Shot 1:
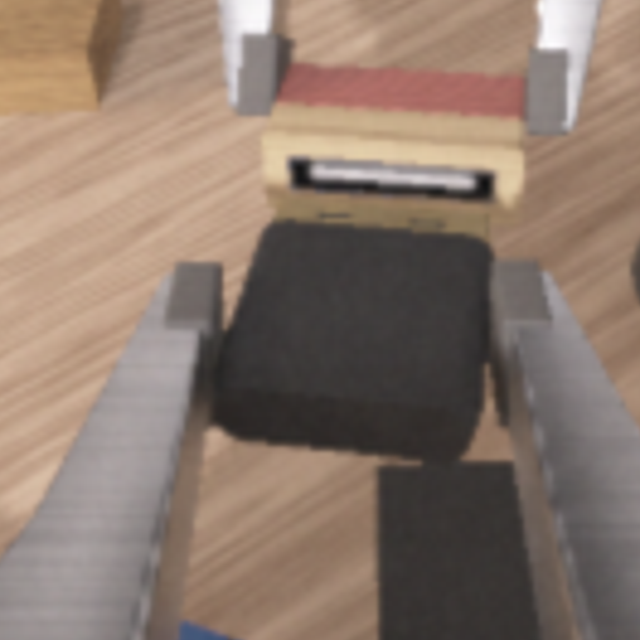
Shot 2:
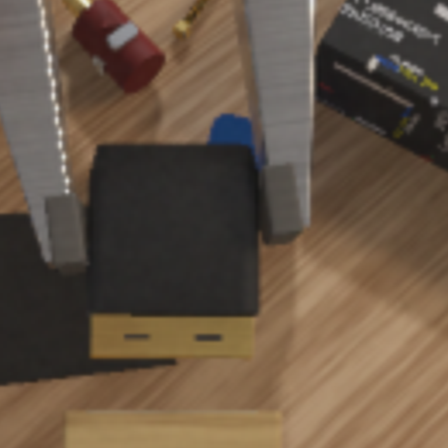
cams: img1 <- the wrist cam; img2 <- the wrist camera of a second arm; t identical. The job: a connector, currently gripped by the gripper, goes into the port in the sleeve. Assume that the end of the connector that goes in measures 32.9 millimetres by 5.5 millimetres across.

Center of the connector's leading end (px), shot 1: (383, 218)
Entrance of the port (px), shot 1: (391, 180)
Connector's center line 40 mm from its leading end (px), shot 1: (344, 403)
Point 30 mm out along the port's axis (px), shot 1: (367, 299)
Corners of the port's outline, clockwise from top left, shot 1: (290, 158), (494, 172), (492, 202), (291, 187)
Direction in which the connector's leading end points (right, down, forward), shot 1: [0.16, -0.46, 0.88]
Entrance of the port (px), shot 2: (172, 411)
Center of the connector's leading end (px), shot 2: (172, 357)
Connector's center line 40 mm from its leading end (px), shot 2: (174, 167)
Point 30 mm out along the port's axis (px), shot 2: (172, 264)
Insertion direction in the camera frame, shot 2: [0.00, 0.99, -0.15]
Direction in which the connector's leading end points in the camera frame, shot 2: [-0.01, 0.99, -0.15]
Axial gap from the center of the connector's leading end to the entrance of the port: 10.8 mm
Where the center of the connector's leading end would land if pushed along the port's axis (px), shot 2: (172, 411)
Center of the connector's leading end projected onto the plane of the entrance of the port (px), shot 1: (391, 179)
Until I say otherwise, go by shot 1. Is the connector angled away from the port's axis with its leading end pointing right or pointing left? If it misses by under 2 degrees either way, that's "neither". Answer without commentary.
neither
